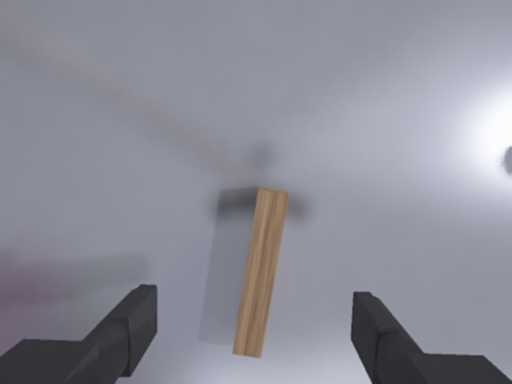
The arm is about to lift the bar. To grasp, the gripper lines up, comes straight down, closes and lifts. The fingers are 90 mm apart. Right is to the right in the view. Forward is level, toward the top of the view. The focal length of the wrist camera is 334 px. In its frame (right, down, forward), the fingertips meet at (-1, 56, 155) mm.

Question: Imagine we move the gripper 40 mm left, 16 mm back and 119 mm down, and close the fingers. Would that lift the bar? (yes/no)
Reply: no

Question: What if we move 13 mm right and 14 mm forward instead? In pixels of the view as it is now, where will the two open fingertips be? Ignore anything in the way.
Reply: (184, 280) and (380, 286)

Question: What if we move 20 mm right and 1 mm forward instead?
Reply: (200, 307) and (395, 314)
